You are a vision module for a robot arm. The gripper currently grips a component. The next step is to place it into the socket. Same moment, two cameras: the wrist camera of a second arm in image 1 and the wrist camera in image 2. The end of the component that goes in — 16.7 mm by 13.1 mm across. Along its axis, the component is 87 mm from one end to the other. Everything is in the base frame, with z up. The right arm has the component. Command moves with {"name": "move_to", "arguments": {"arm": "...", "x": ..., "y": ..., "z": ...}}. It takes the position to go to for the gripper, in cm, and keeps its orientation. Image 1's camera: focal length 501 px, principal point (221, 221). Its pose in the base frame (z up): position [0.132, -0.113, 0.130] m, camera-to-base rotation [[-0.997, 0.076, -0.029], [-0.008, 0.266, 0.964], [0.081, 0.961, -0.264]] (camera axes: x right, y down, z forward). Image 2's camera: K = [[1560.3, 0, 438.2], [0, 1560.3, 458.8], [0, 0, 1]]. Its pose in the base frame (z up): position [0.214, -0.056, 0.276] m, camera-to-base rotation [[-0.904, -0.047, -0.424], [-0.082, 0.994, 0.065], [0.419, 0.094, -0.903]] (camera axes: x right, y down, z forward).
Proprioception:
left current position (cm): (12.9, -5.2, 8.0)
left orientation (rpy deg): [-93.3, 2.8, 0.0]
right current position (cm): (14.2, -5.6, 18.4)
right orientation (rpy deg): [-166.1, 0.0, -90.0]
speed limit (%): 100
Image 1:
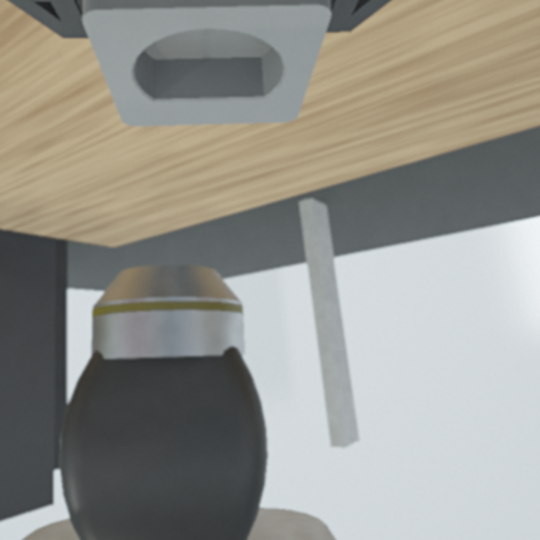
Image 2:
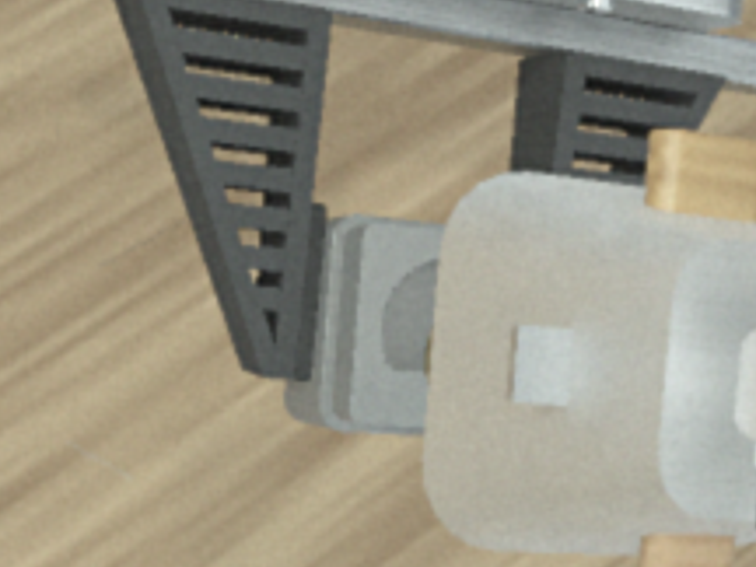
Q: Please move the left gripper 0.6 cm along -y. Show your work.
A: Now at (12.9, -5.2, 8.0)
Move by (0.0, -0.6, 0.0)
x: 12.9 + 0.0 = 12.9
y: -5.2 - 0.6 = -5.8
z: 8.0 + 0.0 = 8.0
Final answer: {"name": "move_to", "arguments": {"arm": "left", "x": 12.9, "y": -5.8, "z": 8.0}}
